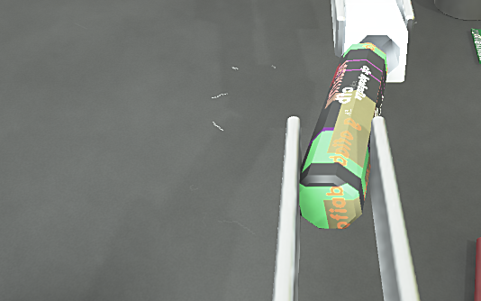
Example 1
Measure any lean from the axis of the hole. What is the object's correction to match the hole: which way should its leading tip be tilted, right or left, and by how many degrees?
Left, 12 degrees

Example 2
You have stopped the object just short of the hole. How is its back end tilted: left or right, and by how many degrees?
Left, 12°

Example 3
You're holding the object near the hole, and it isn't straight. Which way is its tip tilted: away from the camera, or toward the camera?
away

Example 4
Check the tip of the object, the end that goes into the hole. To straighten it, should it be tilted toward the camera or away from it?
Toward the camera

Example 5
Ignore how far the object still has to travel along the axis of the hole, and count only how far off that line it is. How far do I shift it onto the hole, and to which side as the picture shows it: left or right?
4.5 mm to the right

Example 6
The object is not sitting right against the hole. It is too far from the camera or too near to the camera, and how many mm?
Too near to the camera, by 1.9 mm.

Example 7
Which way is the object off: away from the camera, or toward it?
toward

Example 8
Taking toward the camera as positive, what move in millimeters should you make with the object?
-1.9 mm
